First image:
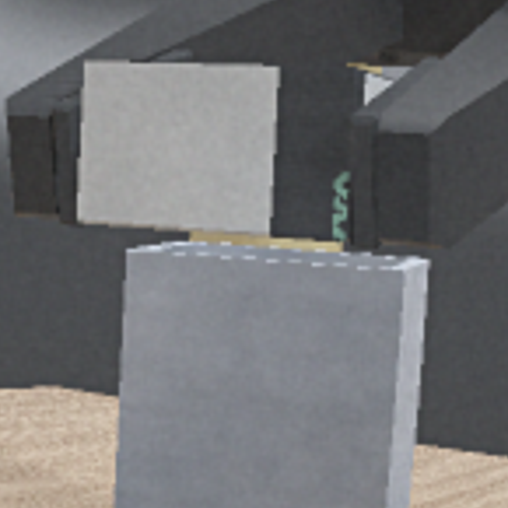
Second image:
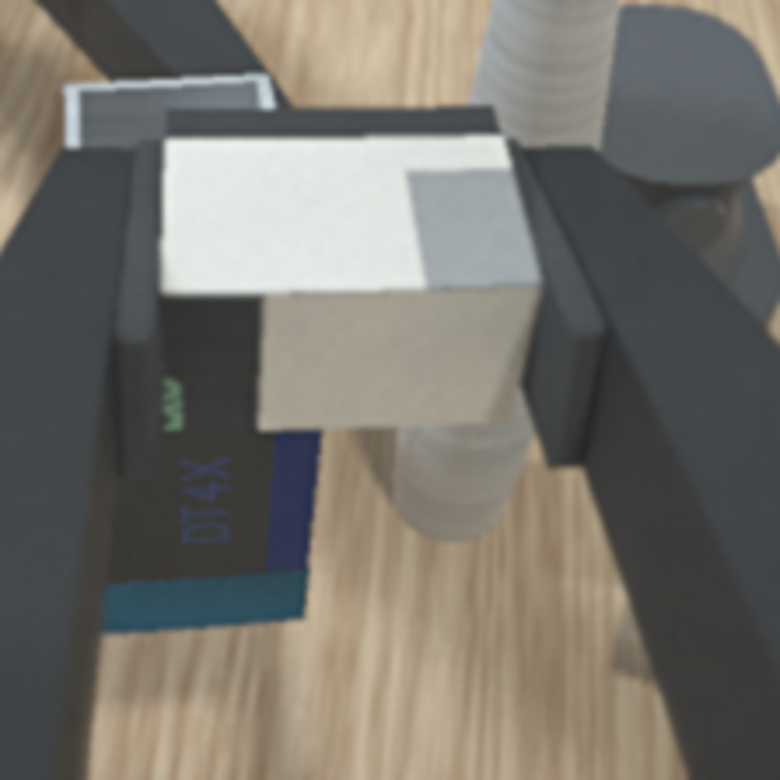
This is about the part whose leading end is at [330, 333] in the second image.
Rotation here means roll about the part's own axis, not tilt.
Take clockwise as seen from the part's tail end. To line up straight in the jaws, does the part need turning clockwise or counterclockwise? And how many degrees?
Clockwise, 0.7°

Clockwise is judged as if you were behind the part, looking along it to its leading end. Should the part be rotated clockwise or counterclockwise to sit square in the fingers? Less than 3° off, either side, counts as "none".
none
